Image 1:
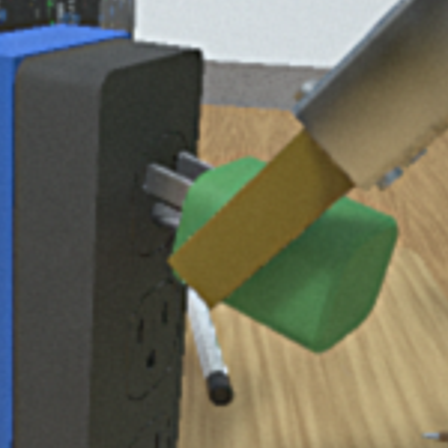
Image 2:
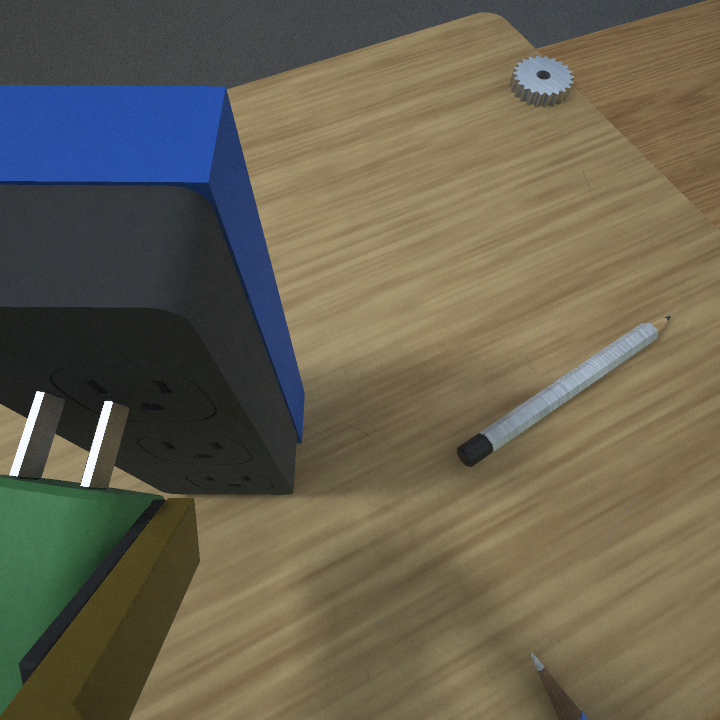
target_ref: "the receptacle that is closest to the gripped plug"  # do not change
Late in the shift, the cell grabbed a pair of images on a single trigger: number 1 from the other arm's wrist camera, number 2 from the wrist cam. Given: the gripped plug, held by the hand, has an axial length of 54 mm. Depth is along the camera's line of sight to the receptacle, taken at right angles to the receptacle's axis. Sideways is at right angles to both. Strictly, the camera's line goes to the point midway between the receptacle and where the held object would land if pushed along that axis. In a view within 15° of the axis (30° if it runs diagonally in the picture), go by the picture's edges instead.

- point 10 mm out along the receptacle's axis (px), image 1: (197, 202)

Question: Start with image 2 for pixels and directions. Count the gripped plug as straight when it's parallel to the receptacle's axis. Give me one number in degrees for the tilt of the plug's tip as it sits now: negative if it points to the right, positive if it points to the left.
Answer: -3°

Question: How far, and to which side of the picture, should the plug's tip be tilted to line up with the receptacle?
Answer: 3° to the left
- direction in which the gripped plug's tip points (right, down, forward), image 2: [0.14, -0.95, 0.27]
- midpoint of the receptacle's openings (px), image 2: (139, 398)
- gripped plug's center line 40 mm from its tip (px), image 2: (33, 631)
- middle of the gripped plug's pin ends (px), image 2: (99, 403)
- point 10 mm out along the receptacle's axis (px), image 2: (129, 446)
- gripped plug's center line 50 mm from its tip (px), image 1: (345, 279)

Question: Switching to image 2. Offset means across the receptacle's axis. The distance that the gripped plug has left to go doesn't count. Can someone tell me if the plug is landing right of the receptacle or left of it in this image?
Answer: It's landing left of it.
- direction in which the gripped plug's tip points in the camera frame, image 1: [-0.75, -0.37, 0.54]
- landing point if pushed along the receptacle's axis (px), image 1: (150, 187)
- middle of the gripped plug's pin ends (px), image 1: (159, 189)
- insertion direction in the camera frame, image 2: [0.00, -0.90, 0.43]
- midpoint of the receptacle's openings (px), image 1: (161, 193)
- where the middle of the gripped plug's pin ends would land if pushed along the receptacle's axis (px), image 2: (102, 391)

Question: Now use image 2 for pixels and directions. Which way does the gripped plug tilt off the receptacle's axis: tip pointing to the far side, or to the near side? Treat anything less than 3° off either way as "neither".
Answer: near side

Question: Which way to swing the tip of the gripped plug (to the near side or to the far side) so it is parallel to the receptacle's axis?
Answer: far side

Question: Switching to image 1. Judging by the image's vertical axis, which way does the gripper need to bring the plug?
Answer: Down

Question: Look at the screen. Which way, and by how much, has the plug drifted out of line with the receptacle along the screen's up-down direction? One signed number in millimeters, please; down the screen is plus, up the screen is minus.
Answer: -0.9 mm
